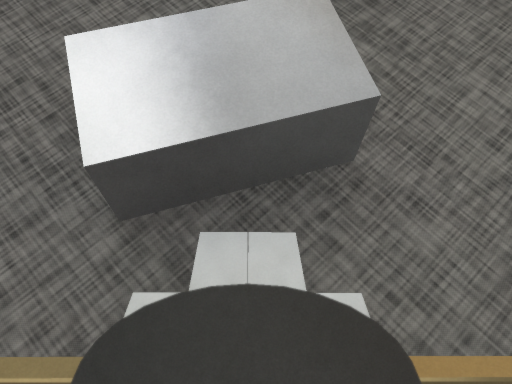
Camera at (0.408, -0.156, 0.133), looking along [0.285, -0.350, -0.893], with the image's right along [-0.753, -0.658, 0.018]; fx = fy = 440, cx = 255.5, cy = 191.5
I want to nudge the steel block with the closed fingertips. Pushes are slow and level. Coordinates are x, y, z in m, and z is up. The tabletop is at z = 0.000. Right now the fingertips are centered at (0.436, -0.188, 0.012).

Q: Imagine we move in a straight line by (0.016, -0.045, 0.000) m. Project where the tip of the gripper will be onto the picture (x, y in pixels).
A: (301, 124)

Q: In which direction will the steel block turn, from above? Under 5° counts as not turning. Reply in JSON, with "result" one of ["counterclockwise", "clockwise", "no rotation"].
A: {"result": "counterclockwise"}
